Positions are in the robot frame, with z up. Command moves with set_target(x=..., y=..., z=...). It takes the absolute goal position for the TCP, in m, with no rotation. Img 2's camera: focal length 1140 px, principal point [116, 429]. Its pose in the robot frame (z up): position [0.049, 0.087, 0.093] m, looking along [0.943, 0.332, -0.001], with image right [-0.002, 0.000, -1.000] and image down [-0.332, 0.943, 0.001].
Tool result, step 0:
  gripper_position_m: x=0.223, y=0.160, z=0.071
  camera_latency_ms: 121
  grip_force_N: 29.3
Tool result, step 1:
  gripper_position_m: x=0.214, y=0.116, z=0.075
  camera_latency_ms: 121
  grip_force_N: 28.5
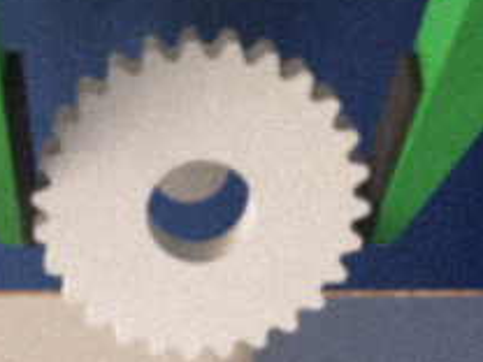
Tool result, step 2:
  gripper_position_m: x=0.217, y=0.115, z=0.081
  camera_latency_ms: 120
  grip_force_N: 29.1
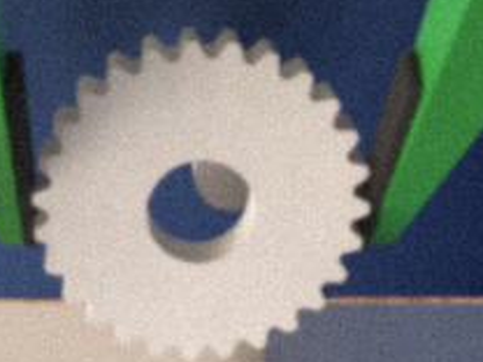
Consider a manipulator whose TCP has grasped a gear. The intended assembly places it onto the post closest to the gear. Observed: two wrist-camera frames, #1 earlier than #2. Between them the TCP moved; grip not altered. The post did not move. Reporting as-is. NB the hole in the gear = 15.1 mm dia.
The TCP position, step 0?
x=0.223, y=0.160, z=0.071
